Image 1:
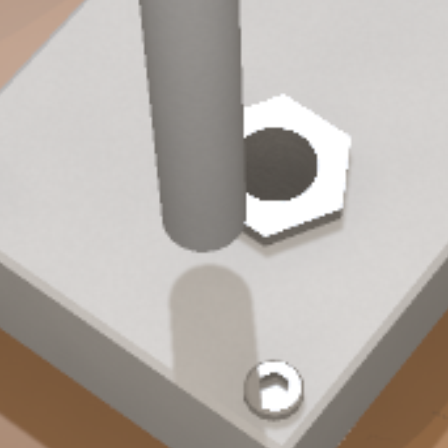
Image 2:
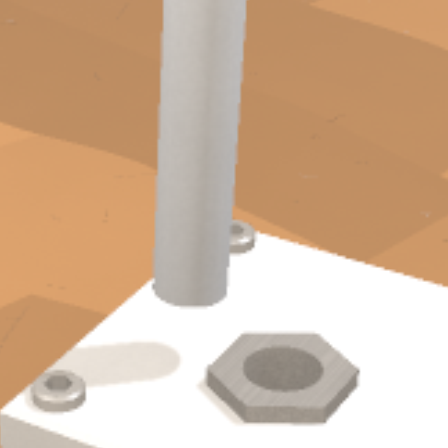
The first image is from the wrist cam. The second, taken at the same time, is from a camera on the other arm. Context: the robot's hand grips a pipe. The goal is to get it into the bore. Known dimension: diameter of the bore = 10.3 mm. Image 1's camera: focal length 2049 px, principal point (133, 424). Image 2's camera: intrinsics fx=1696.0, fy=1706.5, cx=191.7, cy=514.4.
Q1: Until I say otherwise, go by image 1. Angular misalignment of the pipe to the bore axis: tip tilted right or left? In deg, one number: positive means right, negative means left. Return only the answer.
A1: +3
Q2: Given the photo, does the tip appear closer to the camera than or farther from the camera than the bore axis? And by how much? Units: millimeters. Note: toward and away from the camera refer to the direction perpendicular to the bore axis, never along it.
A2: 11 mm closer
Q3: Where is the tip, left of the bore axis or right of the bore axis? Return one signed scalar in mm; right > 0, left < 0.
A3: -8
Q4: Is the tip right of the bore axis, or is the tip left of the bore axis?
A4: left
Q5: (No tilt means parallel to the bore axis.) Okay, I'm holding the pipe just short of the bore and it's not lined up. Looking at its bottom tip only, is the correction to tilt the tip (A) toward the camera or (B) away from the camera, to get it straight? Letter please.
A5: B
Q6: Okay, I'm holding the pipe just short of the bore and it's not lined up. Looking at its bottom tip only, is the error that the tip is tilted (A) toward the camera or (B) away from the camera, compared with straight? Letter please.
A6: A
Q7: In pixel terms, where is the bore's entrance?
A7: (274, 164)
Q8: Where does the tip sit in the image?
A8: (204, 215)
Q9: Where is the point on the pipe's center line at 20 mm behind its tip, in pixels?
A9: (197, 115)
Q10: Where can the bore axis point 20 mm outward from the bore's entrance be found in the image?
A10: (282, 70)
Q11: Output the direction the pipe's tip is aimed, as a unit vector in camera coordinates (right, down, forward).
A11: [0.07, 0.43, 0.90]
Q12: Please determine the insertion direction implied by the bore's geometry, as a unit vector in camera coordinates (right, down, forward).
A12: [0.02, 0.39, 0.92]
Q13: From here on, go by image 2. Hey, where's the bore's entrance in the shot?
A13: (282, 368)
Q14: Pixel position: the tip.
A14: (189, 289)
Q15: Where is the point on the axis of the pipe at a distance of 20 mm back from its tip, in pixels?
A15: (197, 141)
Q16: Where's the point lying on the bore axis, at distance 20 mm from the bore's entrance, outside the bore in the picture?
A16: (290, 228)
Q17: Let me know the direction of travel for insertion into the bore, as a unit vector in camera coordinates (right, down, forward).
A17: [-0.01, 0.78, 0.62]
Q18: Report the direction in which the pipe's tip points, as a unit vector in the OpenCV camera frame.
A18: [-0.05, 0.81, 0.58]
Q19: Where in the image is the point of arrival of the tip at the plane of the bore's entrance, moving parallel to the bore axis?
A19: (189, 338)
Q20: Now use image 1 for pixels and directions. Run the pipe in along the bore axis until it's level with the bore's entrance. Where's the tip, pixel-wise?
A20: (203, 246)
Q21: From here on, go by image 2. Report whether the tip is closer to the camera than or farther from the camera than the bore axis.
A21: farther
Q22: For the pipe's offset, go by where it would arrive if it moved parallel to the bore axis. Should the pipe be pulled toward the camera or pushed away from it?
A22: pulled
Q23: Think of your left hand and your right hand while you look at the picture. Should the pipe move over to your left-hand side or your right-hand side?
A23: It should move over to the right-hand side.
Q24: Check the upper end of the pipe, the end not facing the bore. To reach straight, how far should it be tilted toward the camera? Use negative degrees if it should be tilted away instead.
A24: 3°
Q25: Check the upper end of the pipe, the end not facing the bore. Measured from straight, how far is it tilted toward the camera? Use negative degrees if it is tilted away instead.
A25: -3°
